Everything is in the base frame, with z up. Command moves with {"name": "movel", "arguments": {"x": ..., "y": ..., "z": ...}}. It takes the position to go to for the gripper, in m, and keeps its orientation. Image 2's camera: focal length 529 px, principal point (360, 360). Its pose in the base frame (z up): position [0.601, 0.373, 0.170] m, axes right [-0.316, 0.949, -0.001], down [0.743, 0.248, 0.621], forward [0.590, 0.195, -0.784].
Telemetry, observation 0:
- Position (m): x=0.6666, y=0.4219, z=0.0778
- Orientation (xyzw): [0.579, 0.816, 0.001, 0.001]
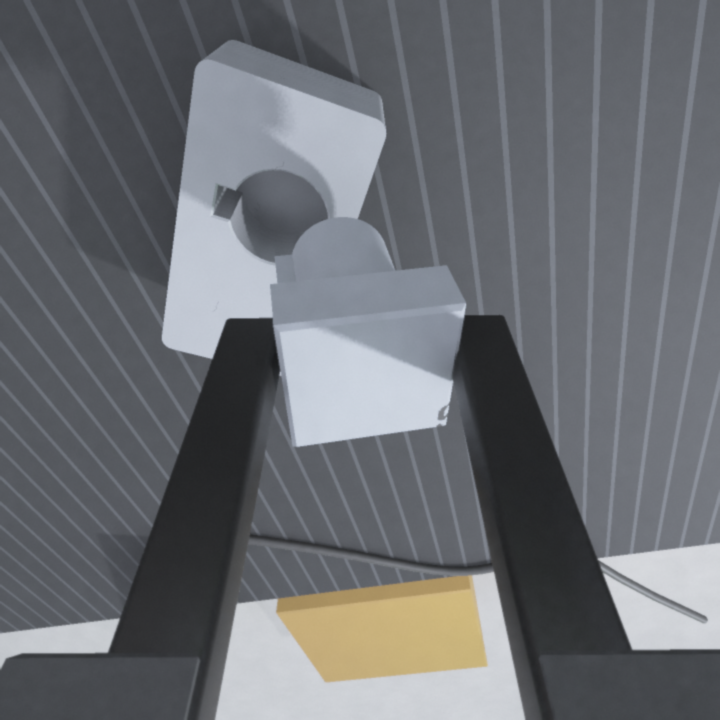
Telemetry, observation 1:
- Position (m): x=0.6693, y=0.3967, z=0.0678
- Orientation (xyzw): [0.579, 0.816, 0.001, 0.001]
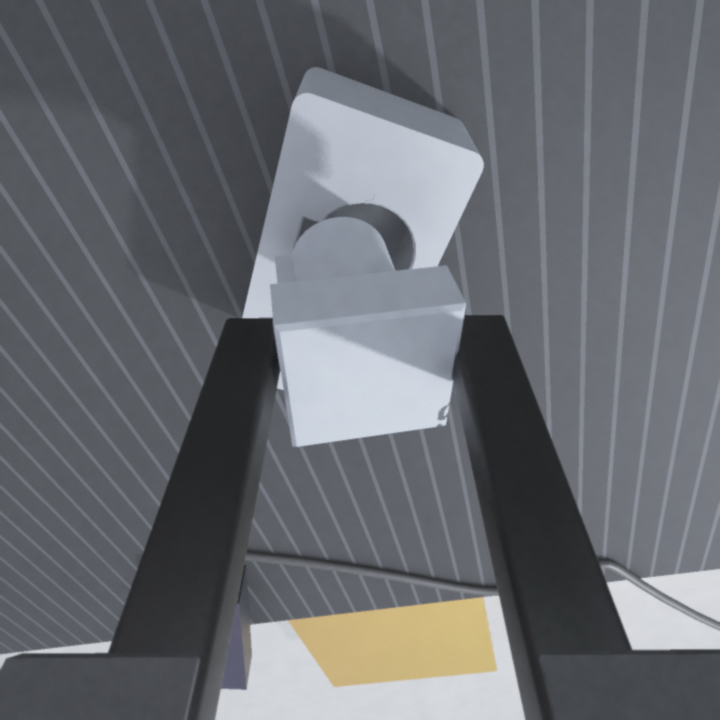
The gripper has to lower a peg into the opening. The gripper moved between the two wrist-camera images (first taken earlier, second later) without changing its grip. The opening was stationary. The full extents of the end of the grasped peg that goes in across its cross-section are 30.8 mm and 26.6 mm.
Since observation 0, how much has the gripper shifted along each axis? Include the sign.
x=0.0027, y=-0.0252, z=-0.0100

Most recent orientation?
[0.579, 0.816, 0.001, 0.001]

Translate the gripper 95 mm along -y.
{"name": "movel", "arguments": {"x": 0.6693, "y": 0.3017, "z": 0.0678}}

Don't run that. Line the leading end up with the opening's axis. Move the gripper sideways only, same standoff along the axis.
{"name": "movel", "arguments": {"x": 0.6677, "y": 0.4031, "z": 0.0678}}
